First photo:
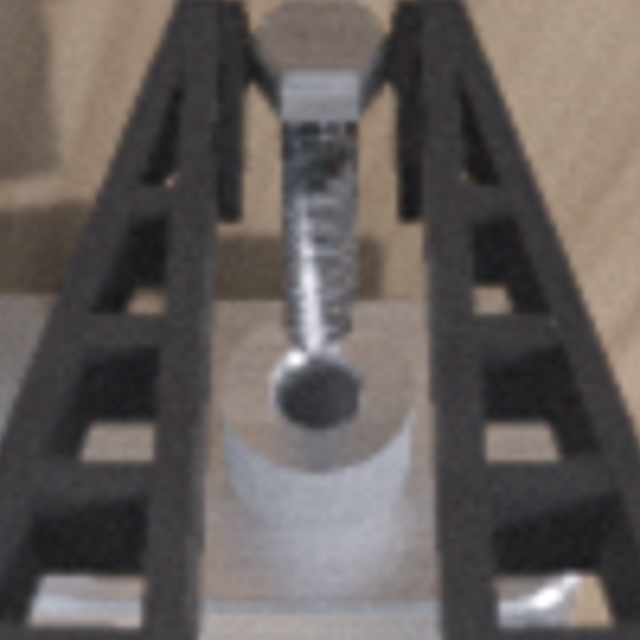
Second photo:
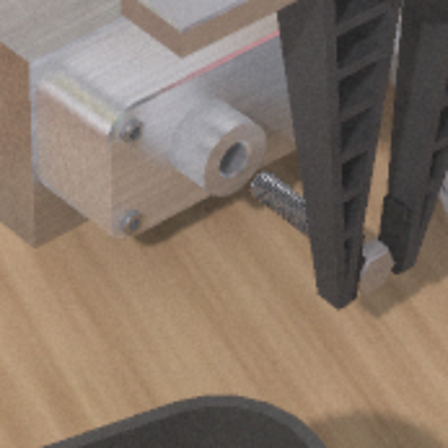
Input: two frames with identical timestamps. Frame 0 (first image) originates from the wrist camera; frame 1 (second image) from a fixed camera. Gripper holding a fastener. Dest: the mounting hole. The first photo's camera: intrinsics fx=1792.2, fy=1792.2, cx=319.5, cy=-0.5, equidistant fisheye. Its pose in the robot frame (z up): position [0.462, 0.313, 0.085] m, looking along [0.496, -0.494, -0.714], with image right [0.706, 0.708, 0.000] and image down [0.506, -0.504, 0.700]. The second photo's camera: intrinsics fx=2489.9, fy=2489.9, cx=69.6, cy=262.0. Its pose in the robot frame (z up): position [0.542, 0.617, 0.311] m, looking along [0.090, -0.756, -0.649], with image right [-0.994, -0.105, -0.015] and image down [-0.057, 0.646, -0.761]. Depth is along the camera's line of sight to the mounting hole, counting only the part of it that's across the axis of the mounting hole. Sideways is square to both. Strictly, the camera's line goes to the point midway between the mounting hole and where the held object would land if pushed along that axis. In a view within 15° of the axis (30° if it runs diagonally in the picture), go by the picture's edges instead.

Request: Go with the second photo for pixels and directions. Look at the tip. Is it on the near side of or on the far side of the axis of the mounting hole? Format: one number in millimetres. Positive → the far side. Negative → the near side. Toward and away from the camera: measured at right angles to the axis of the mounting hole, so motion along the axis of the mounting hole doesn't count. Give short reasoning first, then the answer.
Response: The second photo: tip at [260, 183], mounting hole at [235, 159]
The first photo: tip at [317, 327], mounting hole at [316, 389]
Let g be the gap along the axis, d the offset away from the second photo's camera, and s the offset downward in the second photo
s ≈ 0.8 mm
In the second photo it looks 6.9 mm out along the axis: 0.82 g + 0.57 d = 6.9
In the first photo it looks 0.1 mm across the axis (right is positive): -0.65 d + 0.76 s = 0.1
Solving: g = 7.9 mm, d = 0.8 mm
Answer: 0.8

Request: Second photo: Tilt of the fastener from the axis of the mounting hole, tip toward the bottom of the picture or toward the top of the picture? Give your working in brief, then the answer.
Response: Tip at [260, 183]
30 mm back along its center line: [364, 262]
If it were straight, that would be at [365, 257]
The difference has a component of 5.2 px toward the bottom of the picture
At about 5.18 px/mm, that's 5.2 / 5.18 = 1.0 mm
Its rear end leans asin(1.0 / 30) = 2° that way, so its tip points toward the top of the picture
Answer: up
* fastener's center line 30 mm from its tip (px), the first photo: [320, 71]
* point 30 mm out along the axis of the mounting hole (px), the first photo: [316, 168]
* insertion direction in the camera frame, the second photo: [-0.63, -0.50, 0.60]
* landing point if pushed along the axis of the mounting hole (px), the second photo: [234, 164]
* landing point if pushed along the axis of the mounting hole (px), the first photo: [317, 378]
